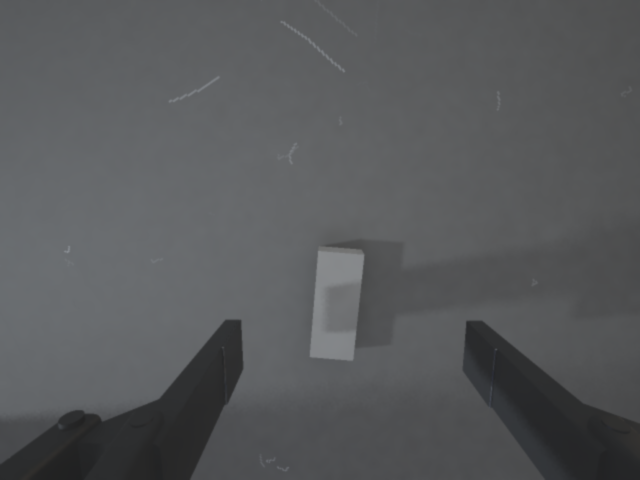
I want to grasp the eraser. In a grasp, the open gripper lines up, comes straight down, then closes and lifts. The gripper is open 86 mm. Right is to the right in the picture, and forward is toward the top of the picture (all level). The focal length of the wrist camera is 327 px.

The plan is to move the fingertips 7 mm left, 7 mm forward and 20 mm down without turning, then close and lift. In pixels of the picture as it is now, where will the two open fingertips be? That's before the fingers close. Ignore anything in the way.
(237, 307) and (430, 308)

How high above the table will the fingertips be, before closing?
13 mm

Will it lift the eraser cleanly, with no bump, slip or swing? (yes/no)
no
